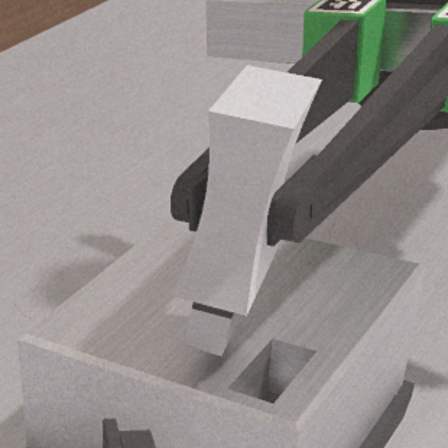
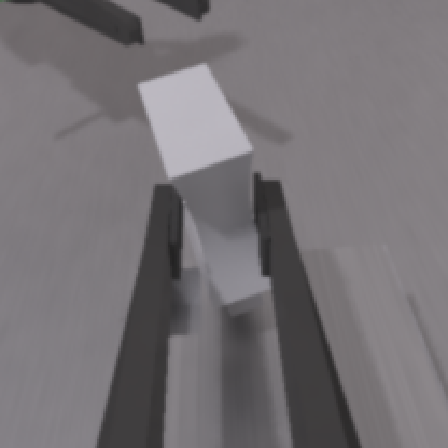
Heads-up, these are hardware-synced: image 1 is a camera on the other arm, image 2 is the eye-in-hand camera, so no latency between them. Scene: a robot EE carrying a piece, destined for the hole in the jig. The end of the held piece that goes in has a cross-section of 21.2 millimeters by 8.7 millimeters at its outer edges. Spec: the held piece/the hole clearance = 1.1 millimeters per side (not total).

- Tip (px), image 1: (213, 330)
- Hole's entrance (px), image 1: (272, 369)
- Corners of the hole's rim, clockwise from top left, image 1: (272, 338), (317, 351), (273, 403), (226, 388)
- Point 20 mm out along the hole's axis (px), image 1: (281, 291)
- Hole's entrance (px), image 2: (181, 299)
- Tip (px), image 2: (235, 281)
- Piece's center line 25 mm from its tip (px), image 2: (217, 214)
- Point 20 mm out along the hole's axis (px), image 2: (171, 244)
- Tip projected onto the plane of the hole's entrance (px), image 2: (237, 295)
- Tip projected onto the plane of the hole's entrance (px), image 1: (212, 350)

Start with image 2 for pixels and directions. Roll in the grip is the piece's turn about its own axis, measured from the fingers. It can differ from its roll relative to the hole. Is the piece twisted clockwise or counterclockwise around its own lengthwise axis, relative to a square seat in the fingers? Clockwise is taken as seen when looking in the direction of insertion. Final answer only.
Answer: Counterclockwise

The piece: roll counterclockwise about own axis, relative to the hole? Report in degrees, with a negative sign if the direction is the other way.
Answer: +13

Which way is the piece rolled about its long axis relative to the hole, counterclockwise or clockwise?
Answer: Counterclockwise

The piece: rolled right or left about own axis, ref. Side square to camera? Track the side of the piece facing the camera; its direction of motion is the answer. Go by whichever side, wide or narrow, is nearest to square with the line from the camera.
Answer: Right

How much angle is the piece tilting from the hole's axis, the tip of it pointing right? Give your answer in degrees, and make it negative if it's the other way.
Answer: +7

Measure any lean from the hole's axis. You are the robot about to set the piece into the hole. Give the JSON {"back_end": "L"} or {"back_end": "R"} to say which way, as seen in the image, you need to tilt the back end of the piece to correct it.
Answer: {"back_end": "R"}

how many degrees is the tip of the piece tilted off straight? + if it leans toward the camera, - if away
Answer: -5°
